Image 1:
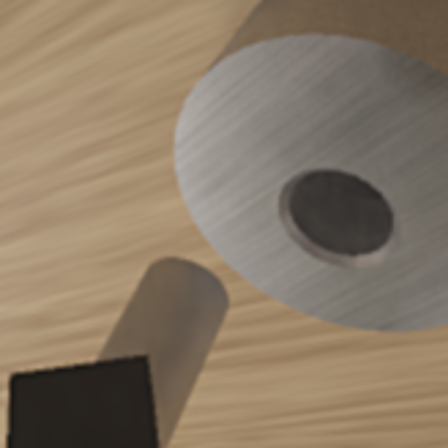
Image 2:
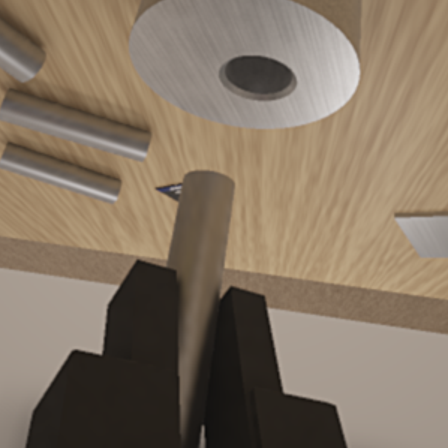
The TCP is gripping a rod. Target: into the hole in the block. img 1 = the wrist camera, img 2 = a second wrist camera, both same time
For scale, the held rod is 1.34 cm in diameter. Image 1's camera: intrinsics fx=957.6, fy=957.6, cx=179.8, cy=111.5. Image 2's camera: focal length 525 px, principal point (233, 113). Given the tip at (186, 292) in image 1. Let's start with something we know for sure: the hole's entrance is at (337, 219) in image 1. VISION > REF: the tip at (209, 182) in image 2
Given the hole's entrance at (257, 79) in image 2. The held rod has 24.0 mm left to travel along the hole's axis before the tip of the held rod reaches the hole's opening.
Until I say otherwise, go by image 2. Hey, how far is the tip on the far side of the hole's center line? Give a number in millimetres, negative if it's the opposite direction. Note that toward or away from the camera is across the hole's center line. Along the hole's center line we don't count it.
+14.1

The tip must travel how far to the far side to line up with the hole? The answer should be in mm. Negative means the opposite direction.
-14.1

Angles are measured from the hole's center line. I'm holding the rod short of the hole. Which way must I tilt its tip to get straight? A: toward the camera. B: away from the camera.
A

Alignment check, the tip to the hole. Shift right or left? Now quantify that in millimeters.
7.6 mm right

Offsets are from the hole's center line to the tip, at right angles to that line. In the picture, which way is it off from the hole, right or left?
left

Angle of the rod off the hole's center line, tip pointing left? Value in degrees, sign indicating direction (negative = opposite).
+1

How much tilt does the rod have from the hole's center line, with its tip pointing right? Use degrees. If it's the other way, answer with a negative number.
-1
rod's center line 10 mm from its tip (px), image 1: (161, 341)
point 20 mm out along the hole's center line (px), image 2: (246, 149)
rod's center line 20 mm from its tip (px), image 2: (196, 259)
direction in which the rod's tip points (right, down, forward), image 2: [0.12, -0.83, 0.55]
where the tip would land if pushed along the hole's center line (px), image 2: (224, 103)
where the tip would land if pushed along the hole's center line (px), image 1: (243, 194)

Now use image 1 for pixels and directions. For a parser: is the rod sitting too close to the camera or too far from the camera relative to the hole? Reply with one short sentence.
It is too far from the camera.

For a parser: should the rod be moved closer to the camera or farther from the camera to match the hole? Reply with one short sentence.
It should be moved closer to the camera.
